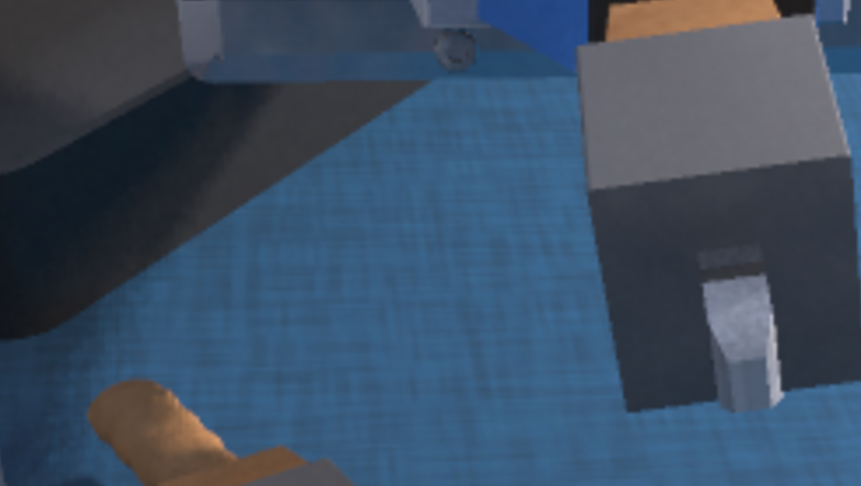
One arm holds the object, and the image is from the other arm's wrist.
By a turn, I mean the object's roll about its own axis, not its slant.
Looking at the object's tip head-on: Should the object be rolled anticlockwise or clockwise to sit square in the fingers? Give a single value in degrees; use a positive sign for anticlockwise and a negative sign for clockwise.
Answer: -11
